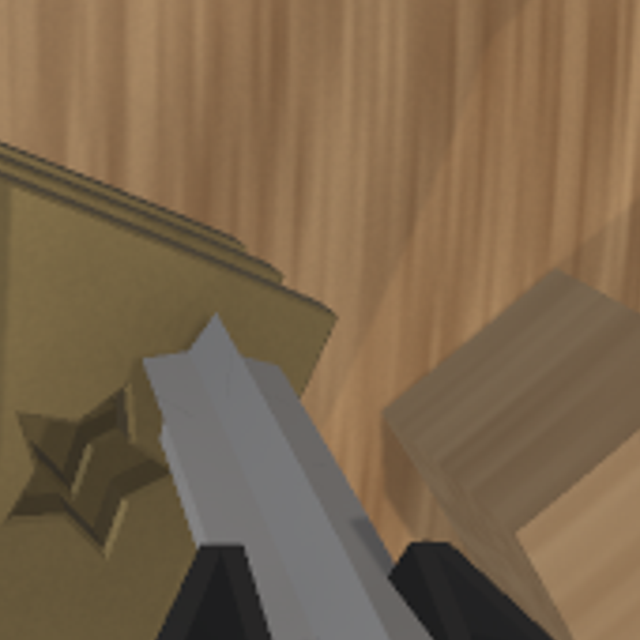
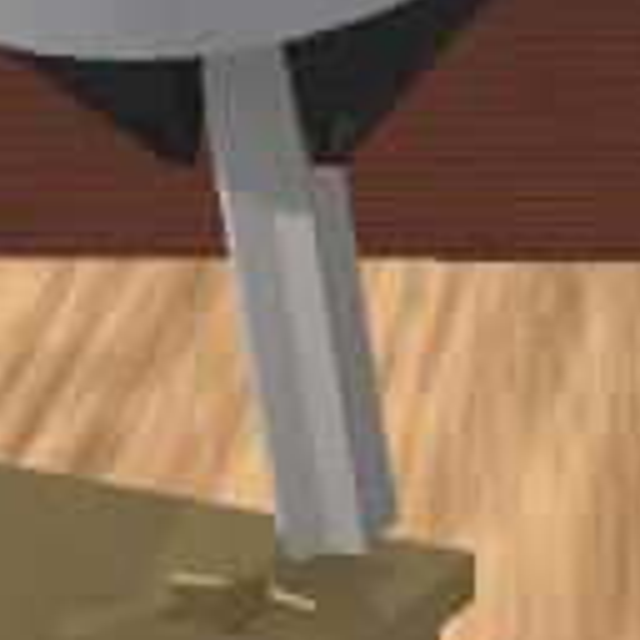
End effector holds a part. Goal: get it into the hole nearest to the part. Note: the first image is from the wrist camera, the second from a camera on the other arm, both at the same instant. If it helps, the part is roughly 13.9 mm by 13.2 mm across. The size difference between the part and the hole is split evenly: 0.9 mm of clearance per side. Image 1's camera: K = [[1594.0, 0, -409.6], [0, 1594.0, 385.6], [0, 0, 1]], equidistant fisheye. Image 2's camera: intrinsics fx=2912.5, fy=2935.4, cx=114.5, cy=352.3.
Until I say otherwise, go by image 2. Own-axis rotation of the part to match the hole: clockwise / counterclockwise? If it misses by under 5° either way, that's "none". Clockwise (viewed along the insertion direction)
Clockwise
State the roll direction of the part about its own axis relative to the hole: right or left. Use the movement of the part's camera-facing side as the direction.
Right
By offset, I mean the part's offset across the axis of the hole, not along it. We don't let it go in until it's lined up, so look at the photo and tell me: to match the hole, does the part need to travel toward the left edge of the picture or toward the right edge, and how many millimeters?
Toward the left edge, 12.2 mm
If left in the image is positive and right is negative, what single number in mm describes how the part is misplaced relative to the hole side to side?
-12.2 mm
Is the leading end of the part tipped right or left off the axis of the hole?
Right
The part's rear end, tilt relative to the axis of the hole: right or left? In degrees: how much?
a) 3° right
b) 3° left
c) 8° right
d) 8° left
d
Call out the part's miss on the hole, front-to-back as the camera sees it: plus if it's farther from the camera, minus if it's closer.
+8.5 mm
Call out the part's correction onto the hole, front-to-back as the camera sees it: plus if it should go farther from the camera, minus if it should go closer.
-8.5 mm
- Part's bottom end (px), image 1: x=208, y=384
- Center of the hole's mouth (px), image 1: x=89, y=471
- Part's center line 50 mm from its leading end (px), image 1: x=314, y=621
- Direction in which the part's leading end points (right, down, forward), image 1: [0.21, -0.33, 0.92]
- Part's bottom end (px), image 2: x=335, y=536
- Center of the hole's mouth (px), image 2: x=226, y=599
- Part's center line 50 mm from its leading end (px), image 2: x=263, y=102
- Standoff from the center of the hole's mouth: 3.5 mm
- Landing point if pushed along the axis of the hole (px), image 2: x=336, y=566
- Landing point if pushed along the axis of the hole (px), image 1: x=198, y=373
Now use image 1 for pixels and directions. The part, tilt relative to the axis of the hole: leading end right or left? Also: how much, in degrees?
Right, 7°
